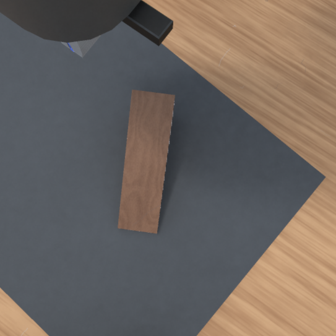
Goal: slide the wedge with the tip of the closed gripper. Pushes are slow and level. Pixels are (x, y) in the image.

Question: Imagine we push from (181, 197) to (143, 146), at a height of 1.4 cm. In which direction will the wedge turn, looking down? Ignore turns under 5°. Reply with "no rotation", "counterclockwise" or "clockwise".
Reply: clockwise
